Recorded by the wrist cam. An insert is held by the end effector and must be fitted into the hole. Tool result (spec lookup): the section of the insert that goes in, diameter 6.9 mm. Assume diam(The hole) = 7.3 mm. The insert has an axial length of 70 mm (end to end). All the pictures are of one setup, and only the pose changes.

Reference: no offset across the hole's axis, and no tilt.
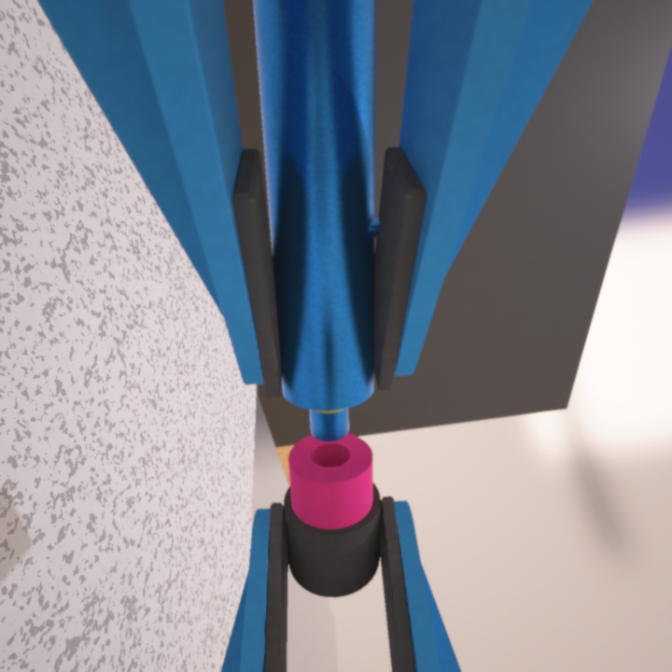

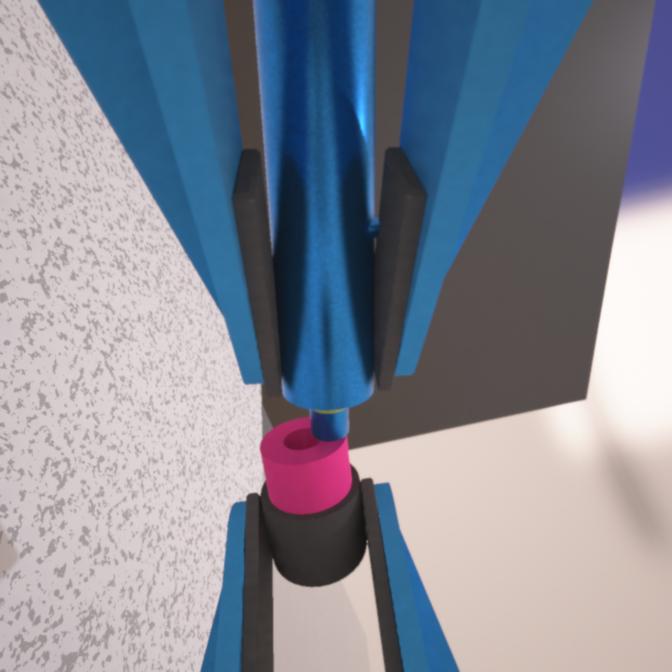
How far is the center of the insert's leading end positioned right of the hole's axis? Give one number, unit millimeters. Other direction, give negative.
5
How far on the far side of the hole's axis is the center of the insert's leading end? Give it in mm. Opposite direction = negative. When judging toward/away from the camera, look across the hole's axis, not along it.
0
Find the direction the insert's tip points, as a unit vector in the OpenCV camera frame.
[0.02, 0.95, 0.32]

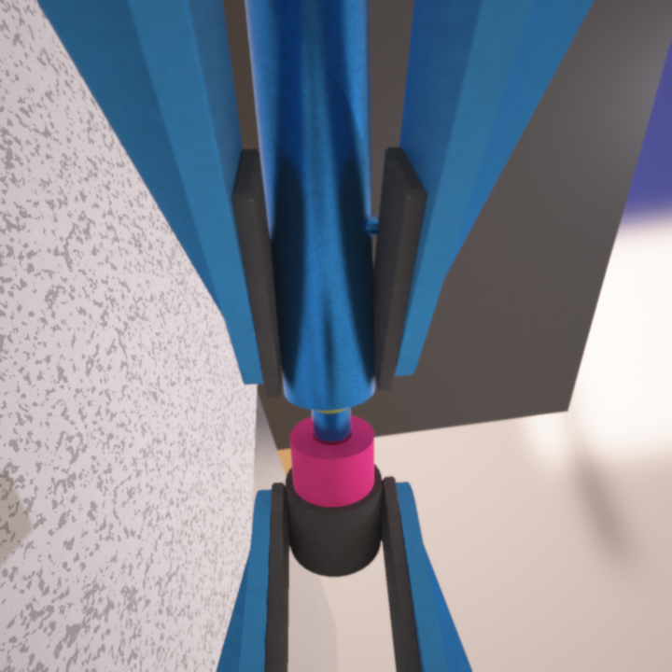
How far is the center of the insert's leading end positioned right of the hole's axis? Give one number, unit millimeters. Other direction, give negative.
0
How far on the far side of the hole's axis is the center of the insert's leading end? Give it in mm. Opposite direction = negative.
-1
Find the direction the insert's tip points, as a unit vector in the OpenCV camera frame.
[0.05, 0.94, 0.33]

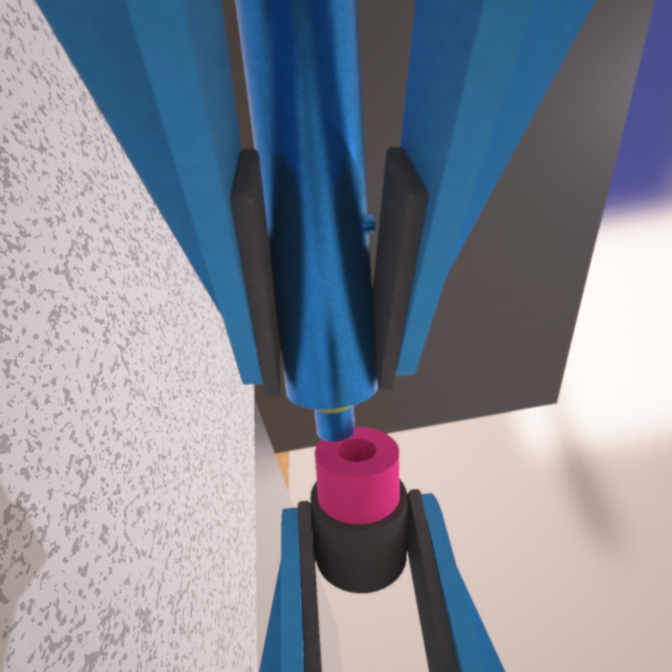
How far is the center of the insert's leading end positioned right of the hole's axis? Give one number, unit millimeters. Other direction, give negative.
-4
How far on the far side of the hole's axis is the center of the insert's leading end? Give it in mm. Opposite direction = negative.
0
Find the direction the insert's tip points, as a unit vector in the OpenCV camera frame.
[0.08, 0.95, 0.30]

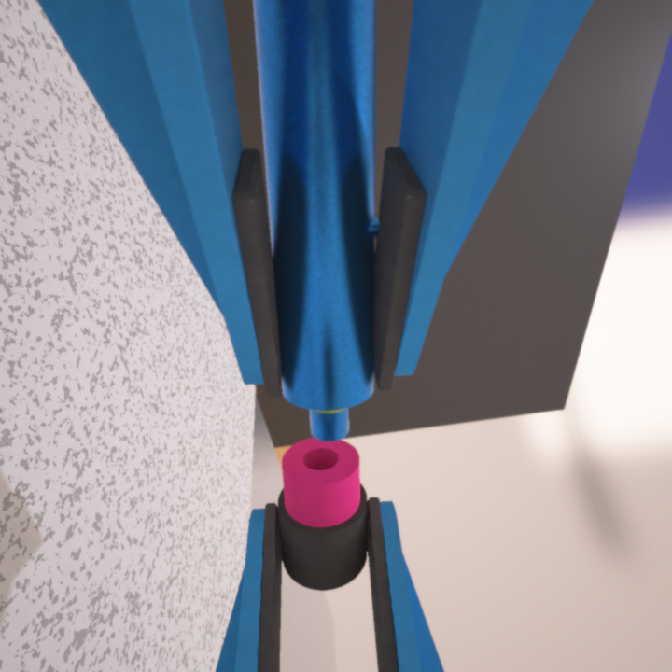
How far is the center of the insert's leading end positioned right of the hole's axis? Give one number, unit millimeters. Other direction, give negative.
2
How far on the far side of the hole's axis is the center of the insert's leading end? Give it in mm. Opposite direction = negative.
-5
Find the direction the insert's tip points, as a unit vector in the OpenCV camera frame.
[0.02, 0.95, 0.32]

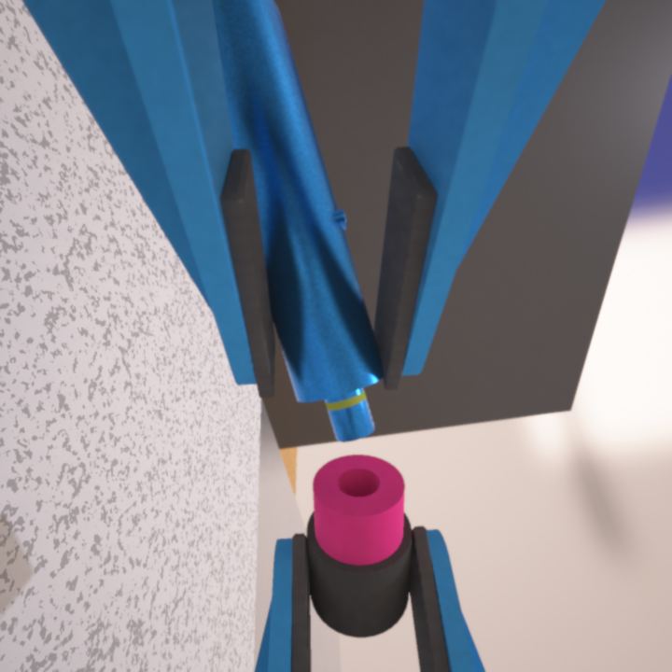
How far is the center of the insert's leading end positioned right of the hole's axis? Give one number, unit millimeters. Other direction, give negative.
0
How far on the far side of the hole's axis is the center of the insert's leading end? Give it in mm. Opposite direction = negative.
3
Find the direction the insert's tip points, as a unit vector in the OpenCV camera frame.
[0.28, 0.96, 0.04]

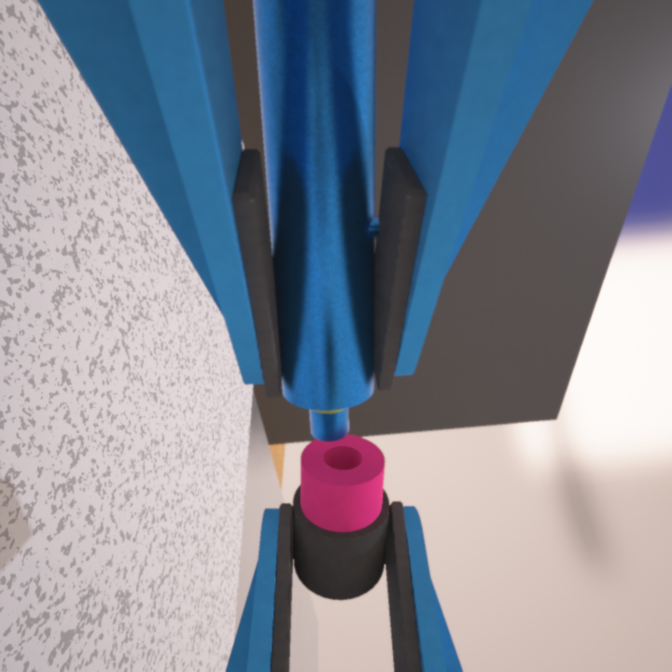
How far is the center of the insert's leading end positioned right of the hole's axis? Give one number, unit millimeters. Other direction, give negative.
-3
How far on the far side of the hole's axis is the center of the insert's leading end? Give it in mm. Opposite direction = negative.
0
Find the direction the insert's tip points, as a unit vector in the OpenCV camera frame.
[0.02, 0.95, 0.32]
